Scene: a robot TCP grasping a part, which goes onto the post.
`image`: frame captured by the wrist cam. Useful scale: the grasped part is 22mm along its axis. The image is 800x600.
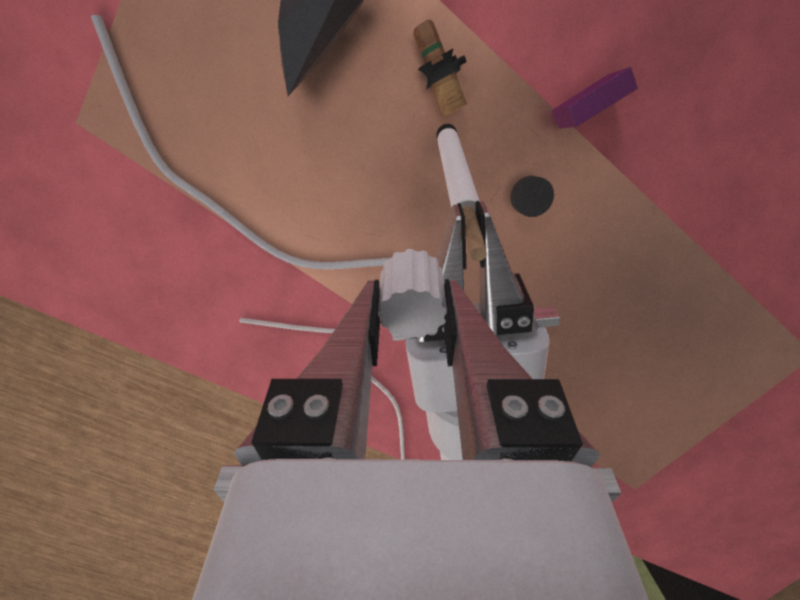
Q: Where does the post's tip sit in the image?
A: (478, 254)

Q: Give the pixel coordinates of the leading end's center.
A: (411, 274)

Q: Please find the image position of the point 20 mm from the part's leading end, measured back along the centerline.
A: (412, 311)

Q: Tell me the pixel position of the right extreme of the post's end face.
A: (486, 252)

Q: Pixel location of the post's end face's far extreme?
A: (479, 260)

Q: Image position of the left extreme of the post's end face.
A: (470, 255)

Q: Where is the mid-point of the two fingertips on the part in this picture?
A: (411, 295)

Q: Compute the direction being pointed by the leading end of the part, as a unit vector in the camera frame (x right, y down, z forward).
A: [0.01, -0.68, 0.74]

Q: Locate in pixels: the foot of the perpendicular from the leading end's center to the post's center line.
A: (483, 273)

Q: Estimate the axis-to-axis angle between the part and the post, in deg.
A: 1 deg
